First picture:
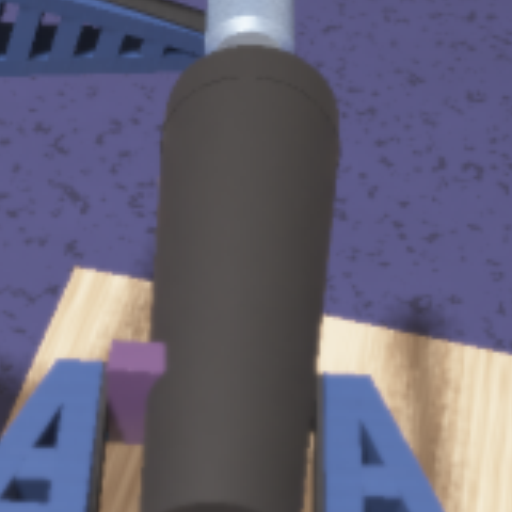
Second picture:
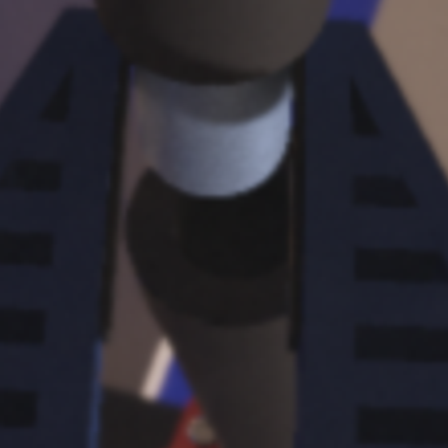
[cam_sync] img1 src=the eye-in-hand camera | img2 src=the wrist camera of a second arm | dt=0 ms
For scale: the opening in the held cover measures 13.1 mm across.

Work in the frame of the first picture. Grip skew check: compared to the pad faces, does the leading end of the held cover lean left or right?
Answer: Right
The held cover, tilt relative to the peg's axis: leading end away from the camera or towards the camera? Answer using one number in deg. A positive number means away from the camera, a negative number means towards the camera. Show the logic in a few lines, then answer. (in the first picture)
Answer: Leading end at (252, 118)
50 mm back along its center line: (231, 380)
If it were straight, that would be at (242, 424)
The difference has a component of 39.7 px towards the camera
At about 5.97 px/mm, that's 39.7 / 5.97 = 6.6 mm
Its rear end leans asin(6.6 / 50) = 8° that way, so its leading end points away from the camera
=> 8
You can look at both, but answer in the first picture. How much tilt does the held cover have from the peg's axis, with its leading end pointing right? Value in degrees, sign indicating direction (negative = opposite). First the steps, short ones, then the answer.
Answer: Leading end at (252, 118)
50 mm back along its center line: (231, 380)
If it were straight, that would be at (242, 424)
The difference has a component of 12.9 px left
At about 9.66 px/mm, that's 12.9 / 9.66 = 1.3 mm
Its rear end leans asin(1.3 / 50) = 1° that way, so its leading end points right
=> 1
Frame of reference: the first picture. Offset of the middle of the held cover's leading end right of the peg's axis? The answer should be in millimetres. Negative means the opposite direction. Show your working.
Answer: Leading end at (252, 118), peg at (249, 58)
Gap along the axis ≈ 16.2 mm
Pushed straight on, it lands at (254, 44)
Its miss has a component of 4.9 px right
Scale that way ≈ 7.2 px/mm
Offset = 4.9 / 7.2 = 0.7 mm
=> 0.7
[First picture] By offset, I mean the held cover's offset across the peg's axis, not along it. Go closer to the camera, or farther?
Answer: Farther.
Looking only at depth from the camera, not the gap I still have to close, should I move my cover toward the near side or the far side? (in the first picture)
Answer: Toward the far side.
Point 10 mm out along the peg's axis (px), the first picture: (247, 103)
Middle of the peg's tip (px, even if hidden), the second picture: (213, 137)
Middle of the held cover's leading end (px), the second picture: (241, 218)
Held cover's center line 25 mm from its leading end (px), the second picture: (265, 330)
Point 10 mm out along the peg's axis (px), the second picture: (213, 187)
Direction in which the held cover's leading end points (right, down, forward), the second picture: [-0.12, -0.53, -0.84]
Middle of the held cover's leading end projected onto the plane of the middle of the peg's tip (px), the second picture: (243, 139)
